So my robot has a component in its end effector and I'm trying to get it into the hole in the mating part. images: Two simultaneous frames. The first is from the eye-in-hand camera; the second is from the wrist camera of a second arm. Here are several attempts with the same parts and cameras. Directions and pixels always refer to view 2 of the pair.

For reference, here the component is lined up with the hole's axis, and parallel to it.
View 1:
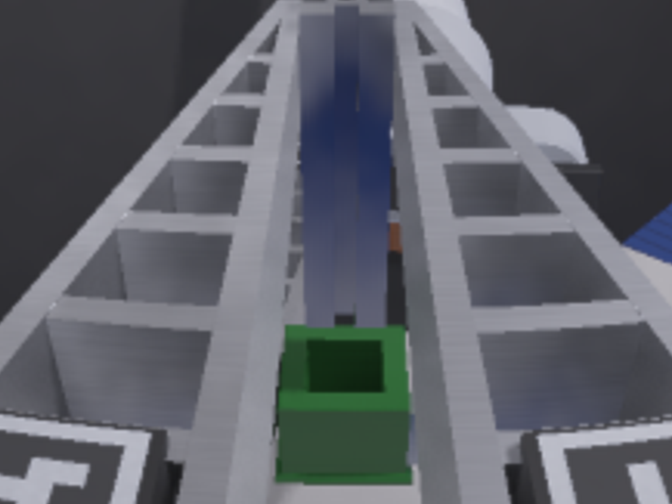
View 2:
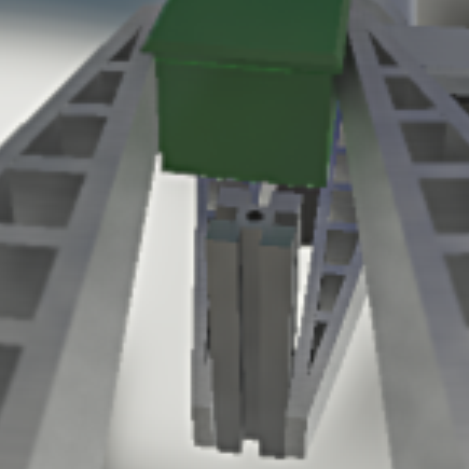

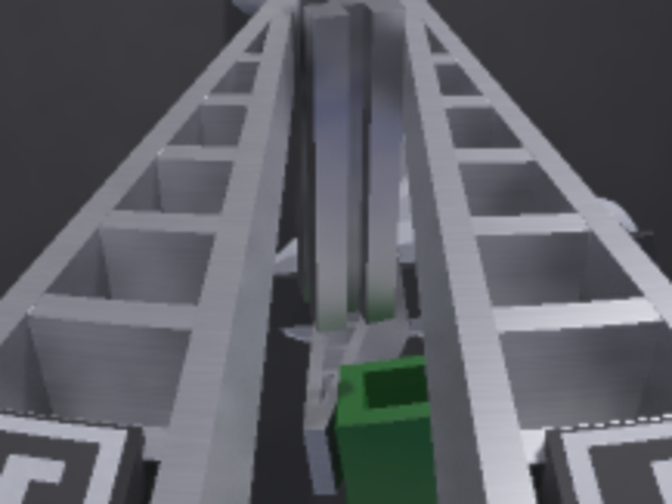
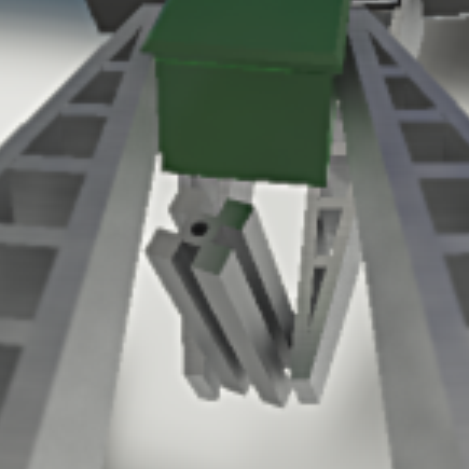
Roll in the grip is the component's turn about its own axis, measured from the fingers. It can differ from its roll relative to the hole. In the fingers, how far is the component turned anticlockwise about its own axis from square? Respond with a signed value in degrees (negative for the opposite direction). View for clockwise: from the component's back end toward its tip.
16.9

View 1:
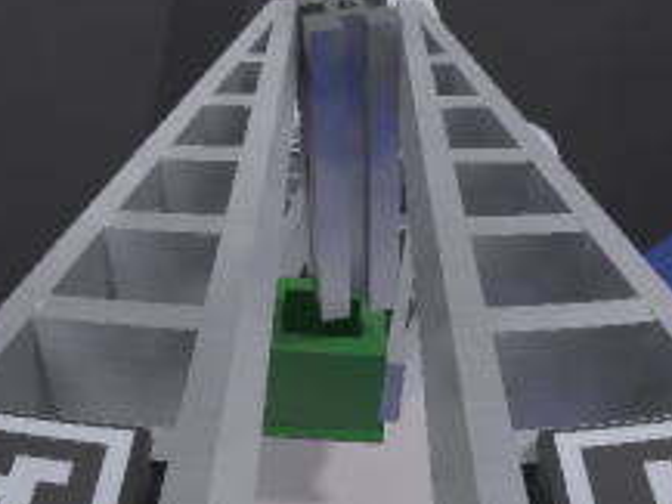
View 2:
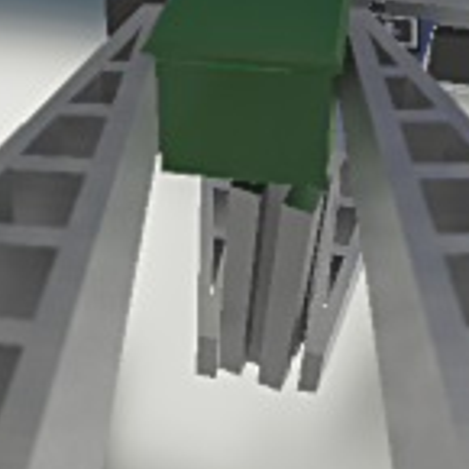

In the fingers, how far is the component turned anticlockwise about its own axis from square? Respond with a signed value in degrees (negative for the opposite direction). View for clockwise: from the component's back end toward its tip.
13.4
